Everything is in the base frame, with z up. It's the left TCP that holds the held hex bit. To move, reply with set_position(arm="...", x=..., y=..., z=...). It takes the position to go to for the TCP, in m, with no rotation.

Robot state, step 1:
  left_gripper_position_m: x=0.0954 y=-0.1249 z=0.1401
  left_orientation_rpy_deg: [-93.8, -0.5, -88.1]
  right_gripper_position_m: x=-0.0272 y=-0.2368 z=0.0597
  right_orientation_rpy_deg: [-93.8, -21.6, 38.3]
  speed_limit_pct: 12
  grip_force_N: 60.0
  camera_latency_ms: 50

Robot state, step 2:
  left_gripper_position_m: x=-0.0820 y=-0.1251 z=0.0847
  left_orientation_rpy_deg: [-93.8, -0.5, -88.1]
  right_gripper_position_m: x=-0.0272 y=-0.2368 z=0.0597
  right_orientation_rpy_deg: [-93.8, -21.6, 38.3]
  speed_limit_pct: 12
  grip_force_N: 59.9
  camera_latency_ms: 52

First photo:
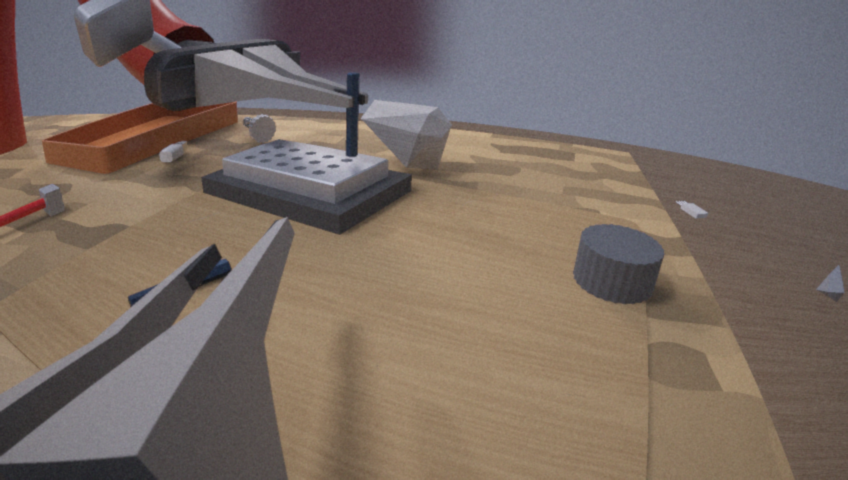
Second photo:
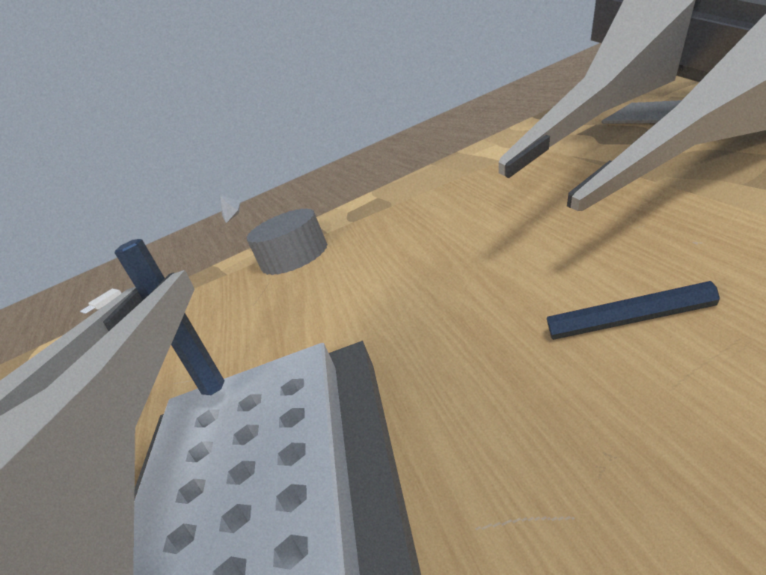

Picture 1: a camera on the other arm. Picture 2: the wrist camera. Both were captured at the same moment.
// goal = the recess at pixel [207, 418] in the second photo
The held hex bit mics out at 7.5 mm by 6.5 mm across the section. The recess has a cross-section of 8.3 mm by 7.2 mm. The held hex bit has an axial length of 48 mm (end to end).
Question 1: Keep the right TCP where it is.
set_position(arm="right", x=-0.0272, y=-0.2368, z=0.0597)
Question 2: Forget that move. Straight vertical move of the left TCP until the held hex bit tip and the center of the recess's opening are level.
set_position(arm="left", x=-0.0820, y=-0.1251, z=0.0800)
